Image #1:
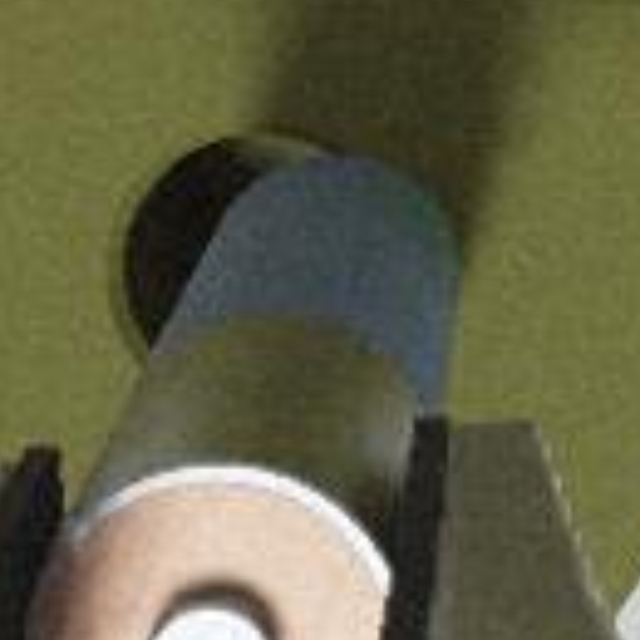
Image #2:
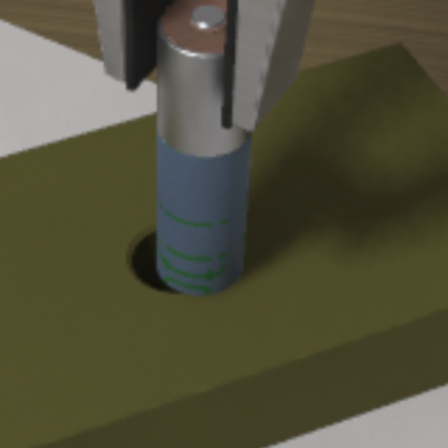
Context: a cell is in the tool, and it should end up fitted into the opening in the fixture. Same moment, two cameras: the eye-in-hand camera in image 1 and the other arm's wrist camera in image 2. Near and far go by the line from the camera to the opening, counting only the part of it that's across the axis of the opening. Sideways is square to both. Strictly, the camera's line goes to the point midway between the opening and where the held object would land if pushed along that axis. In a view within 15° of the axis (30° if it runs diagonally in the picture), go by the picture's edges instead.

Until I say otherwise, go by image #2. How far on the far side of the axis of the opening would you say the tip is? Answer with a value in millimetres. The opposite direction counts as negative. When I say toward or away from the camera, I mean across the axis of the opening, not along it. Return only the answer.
-2.7

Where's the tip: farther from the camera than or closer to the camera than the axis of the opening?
Closer

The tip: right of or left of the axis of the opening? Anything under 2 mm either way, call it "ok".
Right

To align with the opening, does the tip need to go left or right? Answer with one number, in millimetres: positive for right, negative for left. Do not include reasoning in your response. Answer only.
-3.6

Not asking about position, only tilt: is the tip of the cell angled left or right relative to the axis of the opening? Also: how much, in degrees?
Left, 2 degrees

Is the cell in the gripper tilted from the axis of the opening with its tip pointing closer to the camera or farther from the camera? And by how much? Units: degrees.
Farther, 1 degree
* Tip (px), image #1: (334, 277)
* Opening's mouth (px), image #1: (256, 272)
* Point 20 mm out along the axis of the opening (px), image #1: (190, 385)
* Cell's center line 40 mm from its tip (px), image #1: (247, 549)
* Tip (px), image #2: (199, 264)
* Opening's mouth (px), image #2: (178, 255)
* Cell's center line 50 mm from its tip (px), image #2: (208, 22)
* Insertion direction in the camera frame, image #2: [0.02, 0.68, 0.73]
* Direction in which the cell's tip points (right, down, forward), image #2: [-0.01, 0.66, 0.75]
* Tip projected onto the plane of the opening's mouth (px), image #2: (200, 266)
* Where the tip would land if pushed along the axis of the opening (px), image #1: (335, 275)

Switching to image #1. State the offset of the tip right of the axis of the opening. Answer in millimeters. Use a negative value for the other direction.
4.0
